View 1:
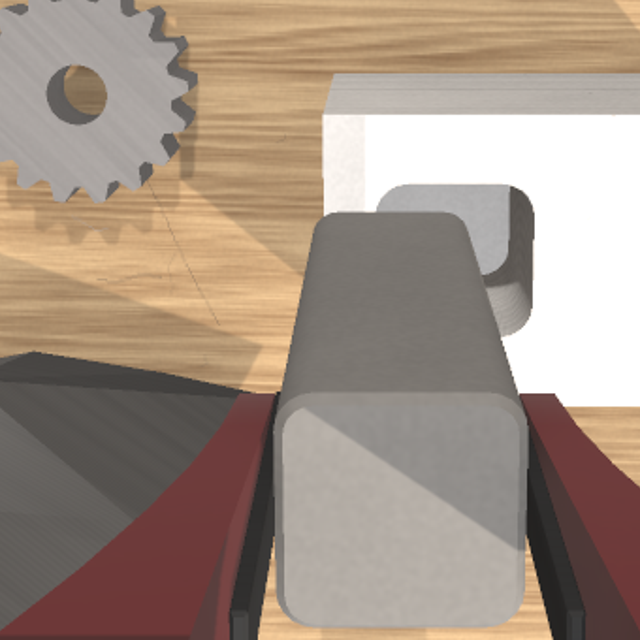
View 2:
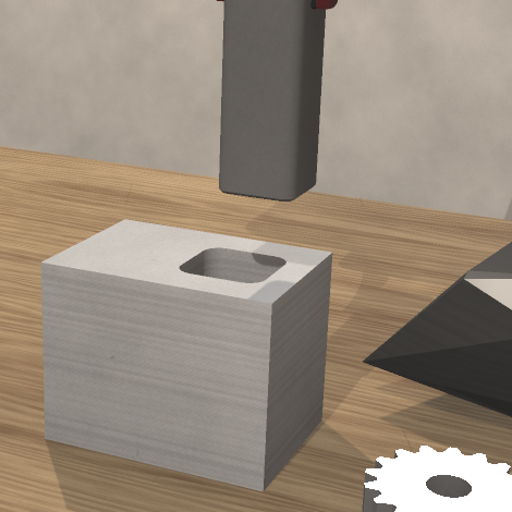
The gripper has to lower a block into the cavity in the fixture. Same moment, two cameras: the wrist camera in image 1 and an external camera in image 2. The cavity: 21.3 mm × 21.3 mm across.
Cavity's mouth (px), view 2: (233, 264)
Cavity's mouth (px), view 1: (454, 261)
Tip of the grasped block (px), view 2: (267, 189)
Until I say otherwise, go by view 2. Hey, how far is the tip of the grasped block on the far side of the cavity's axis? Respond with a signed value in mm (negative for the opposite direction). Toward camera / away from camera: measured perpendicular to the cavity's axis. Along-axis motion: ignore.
-6
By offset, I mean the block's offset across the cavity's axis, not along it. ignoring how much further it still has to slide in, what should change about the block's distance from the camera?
make it farther
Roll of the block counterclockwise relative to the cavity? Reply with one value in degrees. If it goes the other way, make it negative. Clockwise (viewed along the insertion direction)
0
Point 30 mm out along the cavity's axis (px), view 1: (472, 336)
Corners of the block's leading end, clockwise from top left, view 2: (218, 192), (247, 176), (315, 185), (289, 202)
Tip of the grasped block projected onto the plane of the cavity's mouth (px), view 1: (388, 241)
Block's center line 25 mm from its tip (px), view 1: (393, 361)
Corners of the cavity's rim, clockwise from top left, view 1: (375, 183), (535, 183), (531, 337), (375, 337)
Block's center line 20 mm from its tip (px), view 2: (271, 100)
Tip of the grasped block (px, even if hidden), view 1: (390, 285)
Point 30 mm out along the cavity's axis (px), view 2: (237, 139)
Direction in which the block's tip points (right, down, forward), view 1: [0.00, -0.17, 0.99]
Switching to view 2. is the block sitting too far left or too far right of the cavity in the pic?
too far right
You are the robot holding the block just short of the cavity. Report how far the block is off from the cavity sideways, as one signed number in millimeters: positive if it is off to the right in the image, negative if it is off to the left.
+7 mm
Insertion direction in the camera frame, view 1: [0.00, -0.17, 0.99]
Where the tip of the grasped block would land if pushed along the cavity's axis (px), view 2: (264, 274)
